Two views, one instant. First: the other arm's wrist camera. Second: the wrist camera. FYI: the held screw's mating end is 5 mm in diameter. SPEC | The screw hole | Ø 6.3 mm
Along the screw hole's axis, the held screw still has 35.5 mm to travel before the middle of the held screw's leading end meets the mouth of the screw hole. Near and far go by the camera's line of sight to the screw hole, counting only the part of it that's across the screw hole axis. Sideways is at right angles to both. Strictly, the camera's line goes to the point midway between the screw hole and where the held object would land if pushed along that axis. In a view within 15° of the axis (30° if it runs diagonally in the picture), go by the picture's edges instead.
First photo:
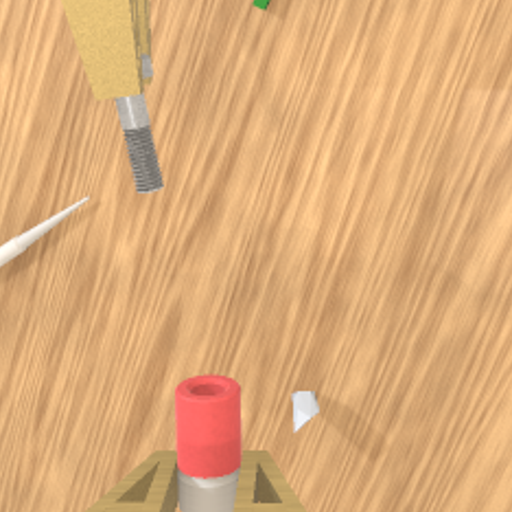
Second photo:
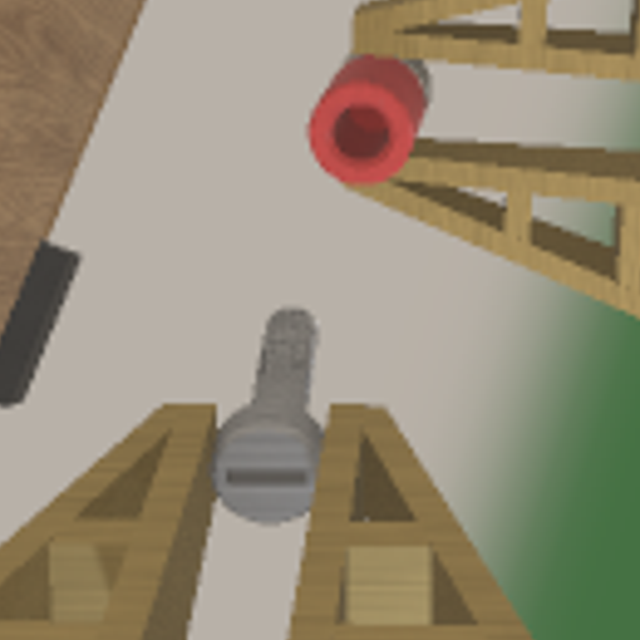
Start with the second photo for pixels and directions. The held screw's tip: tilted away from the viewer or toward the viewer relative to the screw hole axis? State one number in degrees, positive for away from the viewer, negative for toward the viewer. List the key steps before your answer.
If it were straight, the held screw would be seen about 23° from end-on
It's seen about 31° from end-on
Its tail end leans 31 - 23 = 8° away from the viewer, so its tip points toward the viewer
Answer: -8
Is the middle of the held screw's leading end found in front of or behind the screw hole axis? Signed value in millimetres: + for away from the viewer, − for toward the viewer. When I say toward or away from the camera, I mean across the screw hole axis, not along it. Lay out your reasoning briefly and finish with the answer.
The second photo: tip at (292, 329), screw hole at (360, 134)
The first photo: tip at (150, 189), screw hole at (207, 386)
Let g be the gap along the axis, d the offset away from the second photo's camera, and s the offset to the right in the second photo
s ≈ 2.3 mm
In the second photo it looks 18.6 mm out along the axis: 0.29 g + 0.96 d - 0.02 s = 18.6
In the first photo it looks 33.5 mm out along the axis: 0.92 g + 0.18 d - 0.34 s = 33.5
Solving: g = 35.6 mm, d = 8.7 mm
Answer: 8.7
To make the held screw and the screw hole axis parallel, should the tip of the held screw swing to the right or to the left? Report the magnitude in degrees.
Right, 8 degrees
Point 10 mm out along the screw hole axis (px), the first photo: (206, 333)
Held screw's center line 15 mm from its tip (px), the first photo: (131, 104)
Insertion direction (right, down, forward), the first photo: [0.01, 0.98, 0.17]
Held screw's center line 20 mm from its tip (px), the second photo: (271, 457)
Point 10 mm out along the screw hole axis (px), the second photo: (347, 159)
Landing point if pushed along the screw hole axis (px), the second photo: (345, 213)
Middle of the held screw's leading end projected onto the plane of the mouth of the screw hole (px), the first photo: (157, 384)
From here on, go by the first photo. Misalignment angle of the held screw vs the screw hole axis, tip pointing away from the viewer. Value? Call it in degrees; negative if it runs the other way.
4
